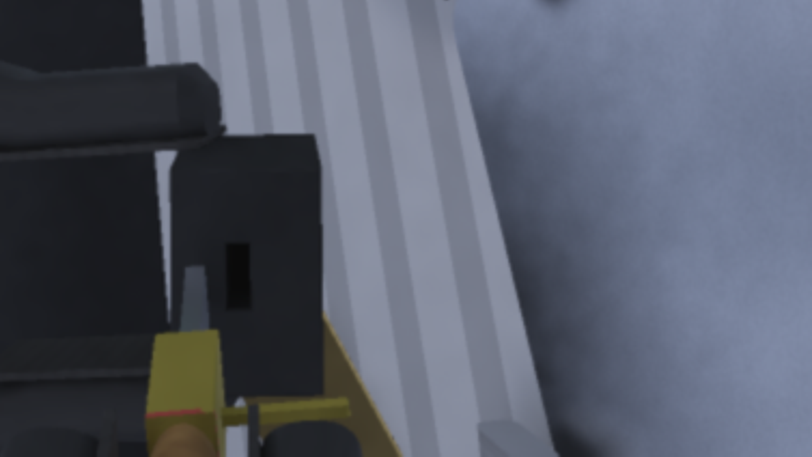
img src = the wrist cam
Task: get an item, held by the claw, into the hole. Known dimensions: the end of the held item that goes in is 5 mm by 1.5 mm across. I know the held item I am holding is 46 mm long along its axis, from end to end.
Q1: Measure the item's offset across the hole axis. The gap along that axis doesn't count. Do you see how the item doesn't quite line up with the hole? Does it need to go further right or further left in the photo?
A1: It needs to go further right.
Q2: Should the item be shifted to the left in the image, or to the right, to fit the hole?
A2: It should be shifted to the right.
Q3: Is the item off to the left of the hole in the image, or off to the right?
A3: It's off to the left.
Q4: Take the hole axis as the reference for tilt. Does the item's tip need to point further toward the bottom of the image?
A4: Yes
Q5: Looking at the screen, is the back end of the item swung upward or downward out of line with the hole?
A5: downward
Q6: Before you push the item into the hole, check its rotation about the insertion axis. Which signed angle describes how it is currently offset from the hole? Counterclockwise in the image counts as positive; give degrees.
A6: +3°
